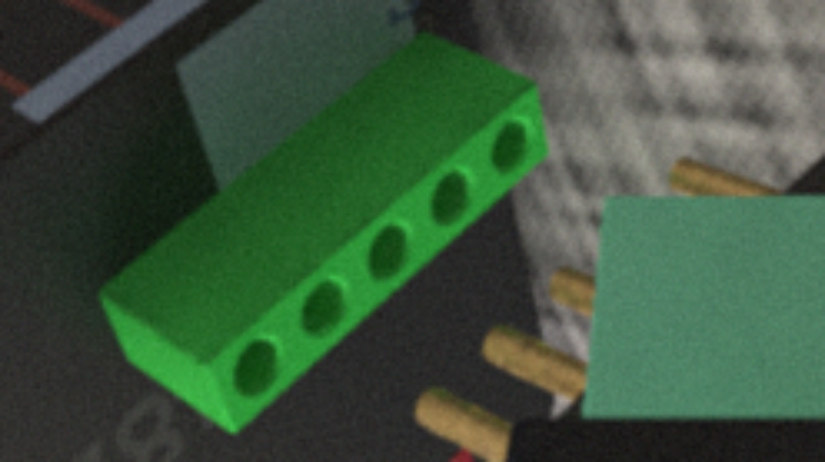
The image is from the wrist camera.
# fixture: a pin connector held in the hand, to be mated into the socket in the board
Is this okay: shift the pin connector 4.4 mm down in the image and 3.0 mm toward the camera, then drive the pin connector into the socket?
Not yet. Tilt the pin connector's tail end 3 degrees down in the image and 6 degrees away from the camera, pivoting on its leading end. Then make that move, and guide it straight in.
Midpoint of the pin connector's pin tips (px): (562, 283)
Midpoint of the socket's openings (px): (390, 250)
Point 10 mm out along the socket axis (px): (474, 296)
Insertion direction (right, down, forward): [-0.81, -0.37, 0.46]
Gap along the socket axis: 15.1 mm
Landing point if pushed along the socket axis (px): (432, 216)
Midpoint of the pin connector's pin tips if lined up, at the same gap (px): (519, 321)
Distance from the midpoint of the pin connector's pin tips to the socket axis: 5.3 mm
